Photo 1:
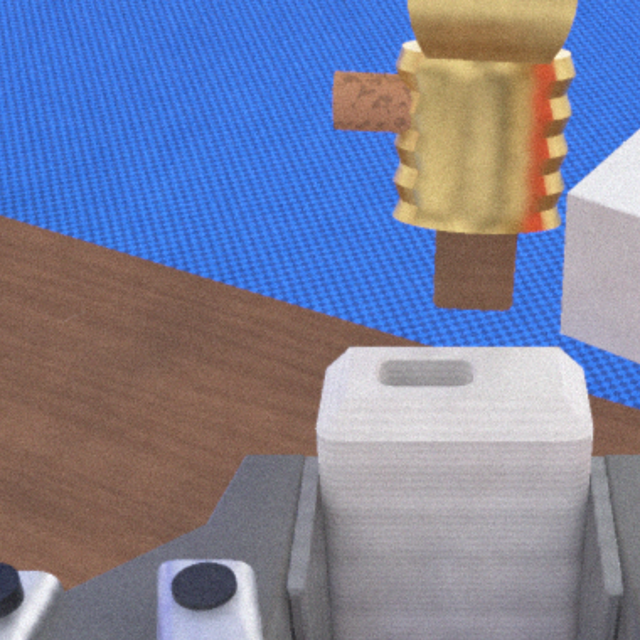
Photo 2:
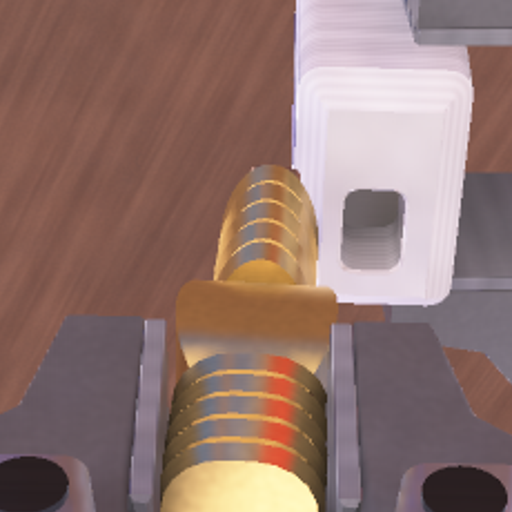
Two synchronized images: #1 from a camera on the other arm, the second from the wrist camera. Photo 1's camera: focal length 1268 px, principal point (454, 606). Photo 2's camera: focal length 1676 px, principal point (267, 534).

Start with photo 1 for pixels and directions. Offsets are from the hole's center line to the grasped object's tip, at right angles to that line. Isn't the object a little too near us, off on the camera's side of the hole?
No
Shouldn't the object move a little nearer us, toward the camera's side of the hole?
Yes
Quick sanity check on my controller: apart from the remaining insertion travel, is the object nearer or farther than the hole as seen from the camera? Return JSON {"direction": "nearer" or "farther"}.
{"direction": "farther"}
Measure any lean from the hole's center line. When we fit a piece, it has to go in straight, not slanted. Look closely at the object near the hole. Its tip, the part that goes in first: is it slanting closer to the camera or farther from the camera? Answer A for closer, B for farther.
A
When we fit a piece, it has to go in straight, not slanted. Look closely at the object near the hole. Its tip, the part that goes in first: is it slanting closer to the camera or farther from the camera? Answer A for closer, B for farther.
A
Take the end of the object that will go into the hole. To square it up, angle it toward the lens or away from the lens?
Away from the lens
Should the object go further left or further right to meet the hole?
left
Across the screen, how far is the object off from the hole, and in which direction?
3.9 mm to the right
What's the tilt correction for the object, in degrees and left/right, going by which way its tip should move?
3° right
